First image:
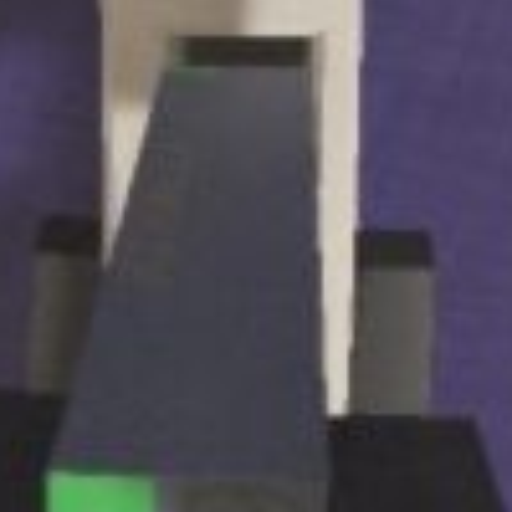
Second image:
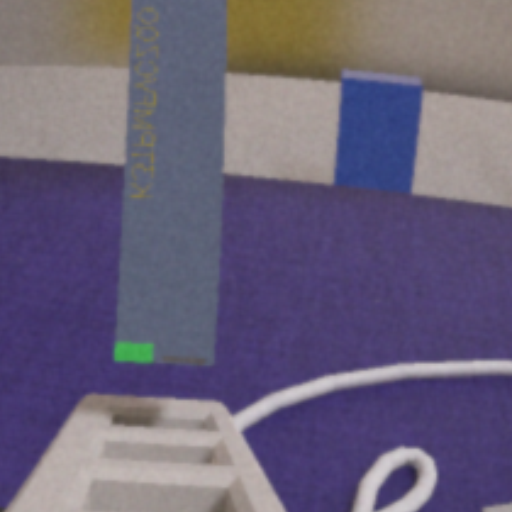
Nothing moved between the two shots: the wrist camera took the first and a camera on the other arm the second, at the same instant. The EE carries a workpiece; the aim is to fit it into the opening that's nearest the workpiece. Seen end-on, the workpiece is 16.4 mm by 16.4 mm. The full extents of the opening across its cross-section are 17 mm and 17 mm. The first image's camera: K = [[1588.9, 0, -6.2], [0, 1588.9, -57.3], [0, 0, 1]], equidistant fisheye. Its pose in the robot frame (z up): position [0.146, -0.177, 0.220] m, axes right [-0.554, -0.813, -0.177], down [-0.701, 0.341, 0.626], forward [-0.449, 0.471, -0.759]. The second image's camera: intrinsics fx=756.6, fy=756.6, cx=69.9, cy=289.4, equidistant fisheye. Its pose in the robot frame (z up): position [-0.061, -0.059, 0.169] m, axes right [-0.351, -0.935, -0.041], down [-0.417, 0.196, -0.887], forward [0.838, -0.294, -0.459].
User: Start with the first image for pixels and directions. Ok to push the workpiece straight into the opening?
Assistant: Yes. It's lined up and straight, so slide it straight in.
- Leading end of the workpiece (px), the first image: (236, 136)
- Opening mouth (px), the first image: (238, 109)
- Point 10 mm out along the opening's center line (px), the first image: (236, 136)
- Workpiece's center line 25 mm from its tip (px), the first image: (228, 218)
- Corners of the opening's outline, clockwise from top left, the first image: (165, 38), (312, 39), (309, 178), (166, 176)
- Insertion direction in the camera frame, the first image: [0.17, -0.20, 0.96]
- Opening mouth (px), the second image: (159, 417)
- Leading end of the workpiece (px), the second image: (163, 359)
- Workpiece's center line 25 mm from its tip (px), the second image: (171, 216)
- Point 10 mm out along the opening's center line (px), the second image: (163, 361)
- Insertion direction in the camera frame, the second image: [-0.05, 1.00, 0.01]
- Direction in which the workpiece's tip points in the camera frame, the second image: [-0.05, 1.00, 0.01]
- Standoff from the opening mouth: 10.4 mm
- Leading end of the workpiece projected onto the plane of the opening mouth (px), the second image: (159, 417)
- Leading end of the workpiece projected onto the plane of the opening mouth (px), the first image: (239, 108)

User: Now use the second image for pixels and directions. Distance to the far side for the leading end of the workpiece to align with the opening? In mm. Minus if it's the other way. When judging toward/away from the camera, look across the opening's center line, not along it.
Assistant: -0.1
